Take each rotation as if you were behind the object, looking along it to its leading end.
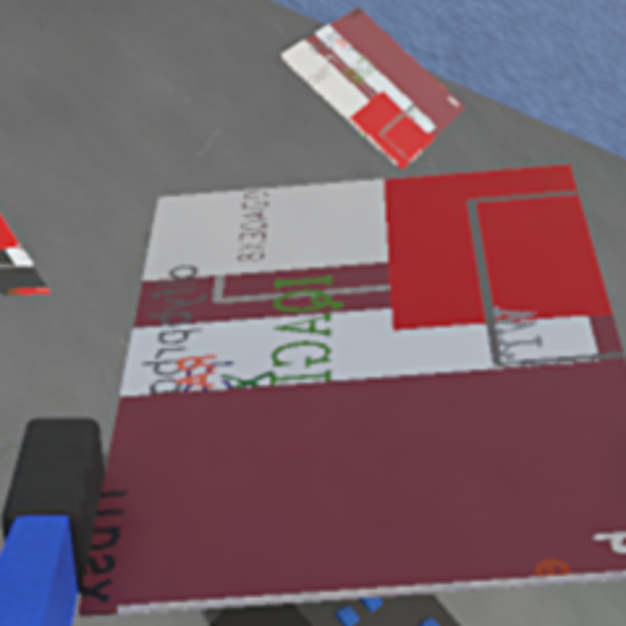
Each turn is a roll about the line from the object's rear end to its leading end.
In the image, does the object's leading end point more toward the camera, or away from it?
Away
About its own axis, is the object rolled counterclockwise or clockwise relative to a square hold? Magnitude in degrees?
Counterclockwise, 4 degrees
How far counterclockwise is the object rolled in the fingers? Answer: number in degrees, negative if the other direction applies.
4
